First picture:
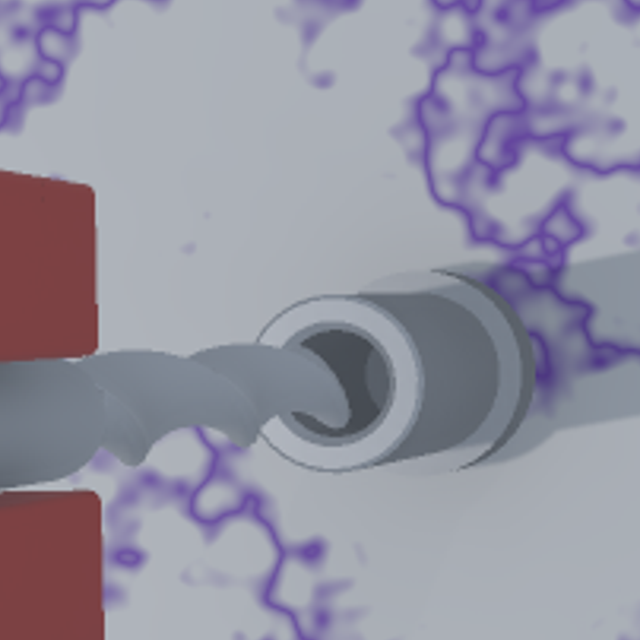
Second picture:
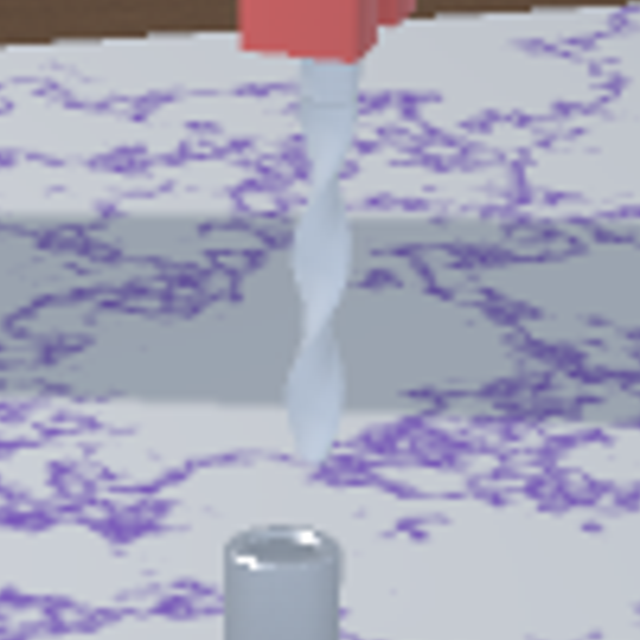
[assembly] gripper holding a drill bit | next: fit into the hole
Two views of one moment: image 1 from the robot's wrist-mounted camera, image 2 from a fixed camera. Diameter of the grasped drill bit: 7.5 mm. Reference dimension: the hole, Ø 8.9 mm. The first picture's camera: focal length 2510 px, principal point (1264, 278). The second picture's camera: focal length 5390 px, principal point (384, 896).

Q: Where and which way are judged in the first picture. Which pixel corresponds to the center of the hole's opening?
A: (332, 383)

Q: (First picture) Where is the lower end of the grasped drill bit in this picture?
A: (317, 387)

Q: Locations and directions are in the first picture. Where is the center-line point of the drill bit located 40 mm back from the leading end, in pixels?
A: (90, 413)

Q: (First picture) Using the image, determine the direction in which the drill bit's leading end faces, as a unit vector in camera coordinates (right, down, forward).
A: [-0.03, 0.00, 1.00]

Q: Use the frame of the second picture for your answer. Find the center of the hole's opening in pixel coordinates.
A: (283, 545)

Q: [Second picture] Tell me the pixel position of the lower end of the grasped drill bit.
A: (311, 454)

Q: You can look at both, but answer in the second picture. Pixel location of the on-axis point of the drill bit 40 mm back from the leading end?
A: (326, 145)

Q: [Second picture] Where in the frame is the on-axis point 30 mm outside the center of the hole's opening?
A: (289, 318)

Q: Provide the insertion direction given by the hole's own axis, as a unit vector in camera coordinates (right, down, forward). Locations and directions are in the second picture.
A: [-0.03, 0.91, 0.41]

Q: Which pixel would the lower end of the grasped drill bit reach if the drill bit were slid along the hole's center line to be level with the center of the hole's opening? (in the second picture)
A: (309, 548)

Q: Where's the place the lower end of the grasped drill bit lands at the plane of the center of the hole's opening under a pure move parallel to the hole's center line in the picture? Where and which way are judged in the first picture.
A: (372, 380)

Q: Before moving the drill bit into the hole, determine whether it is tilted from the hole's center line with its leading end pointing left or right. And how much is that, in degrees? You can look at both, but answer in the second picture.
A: left, 1°

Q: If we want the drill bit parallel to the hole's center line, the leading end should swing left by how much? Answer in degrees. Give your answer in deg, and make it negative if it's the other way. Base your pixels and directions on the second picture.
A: -1

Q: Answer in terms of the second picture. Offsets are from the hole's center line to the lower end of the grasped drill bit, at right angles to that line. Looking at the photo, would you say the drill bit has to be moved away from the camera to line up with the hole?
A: Yes

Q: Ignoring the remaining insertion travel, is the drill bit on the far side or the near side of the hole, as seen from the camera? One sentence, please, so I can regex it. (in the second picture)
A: It is on the near side.

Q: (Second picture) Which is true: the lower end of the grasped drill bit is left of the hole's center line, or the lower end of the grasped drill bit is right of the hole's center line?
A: right
